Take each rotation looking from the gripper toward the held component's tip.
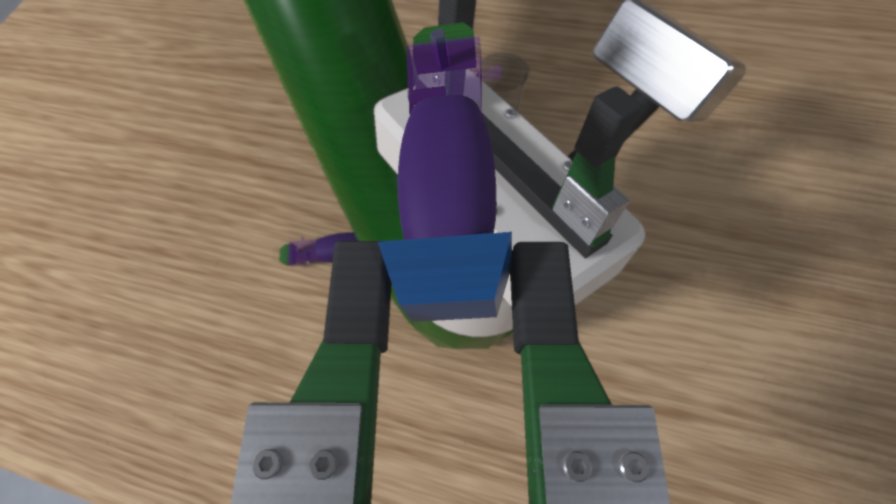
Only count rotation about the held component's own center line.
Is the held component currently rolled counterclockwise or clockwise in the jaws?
Counterclockwise
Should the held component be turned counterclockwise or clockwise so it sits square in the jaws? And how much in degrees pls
Clockwise, 7°
